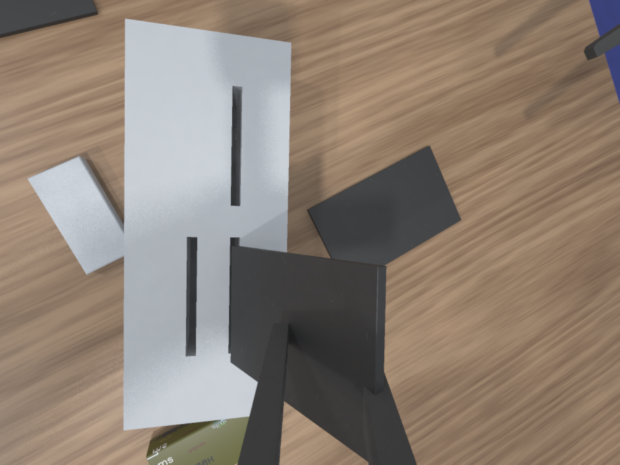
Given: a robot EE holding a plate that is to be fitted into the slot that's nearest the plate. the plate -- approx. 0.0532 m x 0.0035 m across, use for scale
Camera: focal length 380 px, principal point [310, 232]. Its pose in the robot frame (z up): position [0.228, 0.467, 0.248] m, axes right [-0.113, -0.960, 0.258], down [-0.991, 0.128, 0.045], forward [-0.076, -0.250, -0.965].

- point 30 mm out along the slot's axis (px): [239, 311]
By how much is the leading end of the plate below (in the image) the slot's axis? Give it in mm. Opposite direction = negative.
3
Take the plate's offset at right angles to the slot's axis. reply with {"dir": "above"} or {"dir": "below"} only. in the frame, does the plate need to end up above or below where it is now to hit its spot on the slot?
{"dir": "above"}
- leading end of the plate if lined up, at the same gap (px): [234, 296]
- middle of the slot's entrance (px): [234, 295]
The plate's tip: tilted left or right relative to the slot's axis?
left
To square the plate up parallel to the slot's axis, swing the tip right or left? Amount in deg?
right, 21.4 degrees
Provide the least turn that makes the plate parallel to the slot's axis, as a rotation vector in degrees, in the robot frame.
[-21, 2, 0]
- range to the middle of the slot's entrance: 18.2 cm
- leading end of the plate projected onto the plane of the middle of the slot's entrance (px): [234, 302]
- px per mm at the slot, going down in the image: 2.1
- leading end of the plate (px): [234, 303]
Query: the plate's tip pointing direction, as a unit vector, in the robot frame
[0.04, 0.36, -0.93]
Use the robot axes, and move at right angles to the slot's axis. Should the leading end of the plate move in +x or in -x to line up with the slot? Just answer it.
+x
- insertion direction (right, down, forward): [-0.26, -0.05, 0.97]
